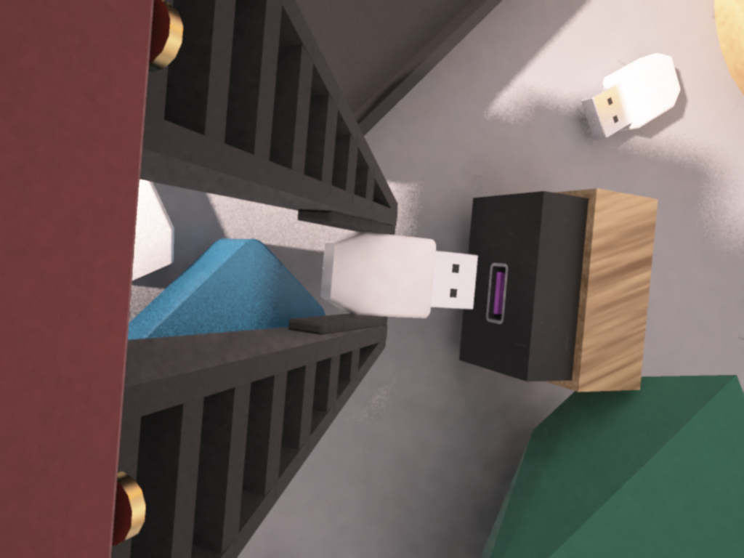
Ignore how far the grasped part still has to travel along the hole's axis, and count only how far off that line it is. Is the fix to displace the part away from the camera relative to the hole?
Yes
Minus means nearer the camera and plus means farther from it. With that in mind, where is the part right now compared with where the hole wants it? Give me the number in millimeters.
-1.3 mm
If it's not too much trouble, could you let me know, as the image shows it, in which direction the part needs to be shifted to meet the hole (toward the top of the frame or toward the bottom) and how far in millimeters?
Toward the bottom of the frame, 2.2 mm
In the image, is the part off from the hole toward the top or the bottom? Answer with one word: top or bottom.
top
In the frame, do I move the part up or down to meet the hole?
down
